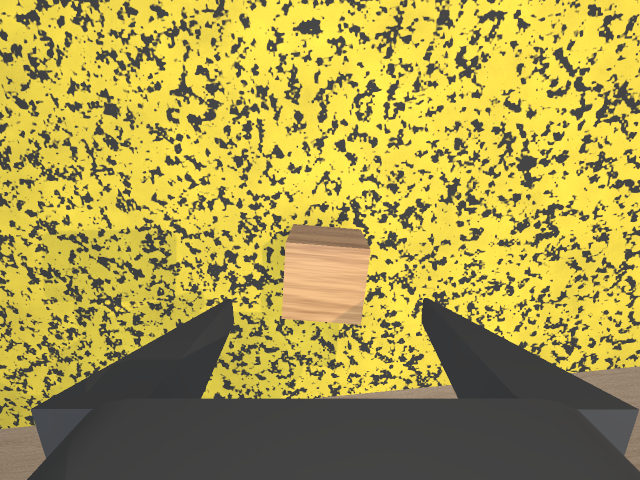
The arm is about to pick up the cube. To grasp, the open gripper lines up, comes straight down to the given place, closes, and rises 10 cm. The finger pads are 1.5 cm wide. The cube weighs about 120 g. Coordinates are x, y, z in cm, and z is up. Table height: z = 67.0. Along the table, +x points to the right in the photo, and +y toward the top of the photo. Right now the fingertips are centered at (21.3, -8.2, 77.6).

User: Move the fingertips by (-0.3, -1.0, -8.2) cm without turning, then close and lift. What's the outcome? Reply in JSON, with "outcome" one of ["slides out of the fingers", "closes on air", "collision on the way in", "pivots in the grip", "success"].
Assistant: {"outcome": "success"}

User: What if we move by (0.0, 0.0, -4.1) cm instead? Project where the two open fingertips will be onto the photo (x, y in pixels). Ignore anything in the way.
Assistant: (250, 281) and (403, 280)

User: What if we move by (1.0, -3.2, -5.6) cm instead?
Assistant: (269, 312) and (408, 312)

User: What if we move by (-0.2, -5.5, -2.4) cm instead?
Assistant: (246, 365) and (400, 365)

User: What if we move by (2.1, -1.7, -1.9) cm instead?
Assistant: (276, 320) and (443, 319)

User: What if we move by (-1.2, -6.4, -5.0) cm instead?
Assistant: (242, 353) and (378, 353)

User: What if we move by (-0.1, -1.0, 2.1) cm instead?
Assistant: (220, 349) and (430, 349)

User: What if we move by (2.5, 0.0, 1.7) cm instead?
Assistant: (273, 326) and (482, 325)

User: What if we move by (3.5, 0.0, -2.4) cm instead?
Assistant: (299, 292) and (466, 291)
